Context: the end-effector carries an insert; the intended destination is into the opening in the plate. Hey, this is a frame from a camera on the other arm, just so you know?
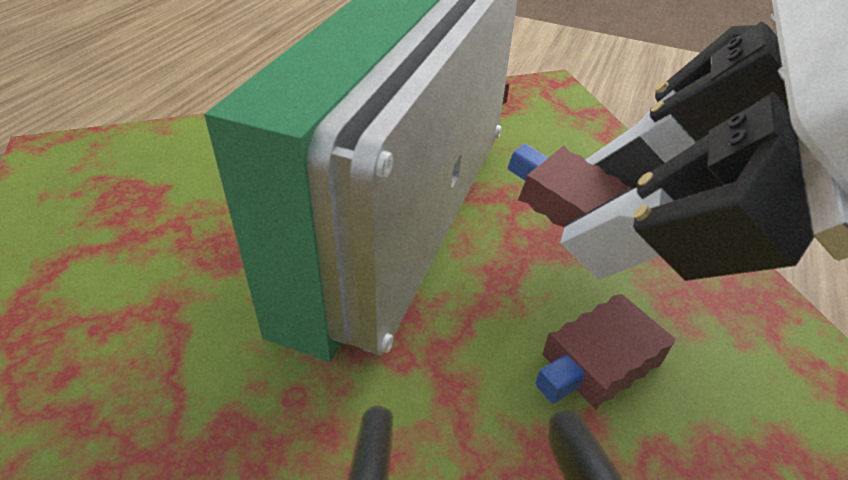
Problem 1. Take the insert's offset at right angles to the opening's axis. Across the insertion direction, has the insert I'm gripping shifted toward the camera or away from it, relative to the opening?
It has shifted away from the camera.

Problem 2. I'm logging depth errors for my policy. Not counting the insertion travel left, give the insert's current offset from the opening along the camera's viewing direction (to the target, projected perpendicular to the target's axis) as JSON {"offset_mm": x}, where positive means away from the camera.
{"offset_mm": 2.7}

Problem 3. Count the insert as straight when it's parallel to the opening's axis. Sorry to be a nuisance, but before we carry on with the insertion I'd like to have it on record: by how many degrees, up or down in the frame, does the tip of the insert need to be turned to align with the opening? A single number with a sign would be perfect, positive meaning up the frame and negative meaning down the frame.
-18°

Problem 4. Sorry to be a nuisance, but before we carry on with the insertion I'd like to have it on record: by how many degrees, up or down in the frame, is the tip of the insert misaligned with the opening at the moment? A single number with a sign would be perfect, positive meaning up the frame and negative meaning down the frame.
+18°

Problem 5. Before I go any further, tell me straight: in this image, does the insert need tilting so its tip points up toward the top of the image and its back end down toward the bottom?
No

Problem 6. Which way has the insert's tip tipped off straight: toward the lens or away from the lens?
Away from the lens, by 11°.

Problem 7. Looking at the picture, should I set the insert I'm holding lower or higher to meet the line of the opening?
lower
